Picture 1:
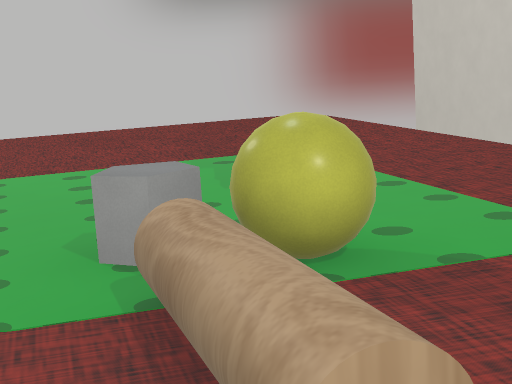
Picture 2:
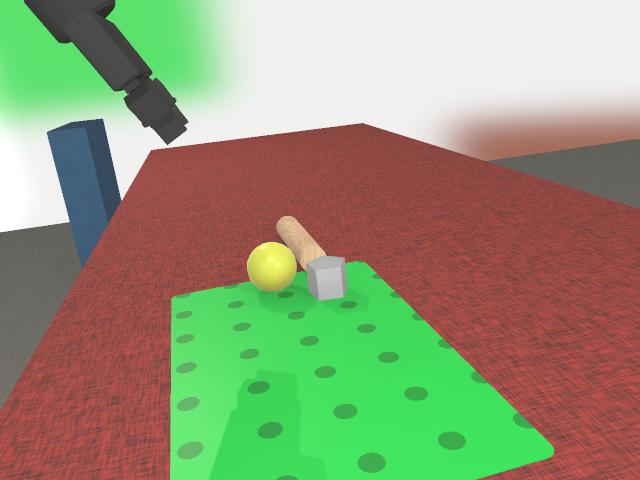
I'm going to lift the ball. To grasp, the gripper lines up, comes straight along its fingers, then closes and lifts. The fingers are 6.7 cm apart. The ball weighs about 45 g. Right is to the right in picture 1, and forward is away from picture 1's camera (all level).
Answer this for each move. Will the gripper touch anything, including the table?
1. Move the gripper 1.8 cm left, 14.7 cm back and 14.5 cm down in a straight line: No.
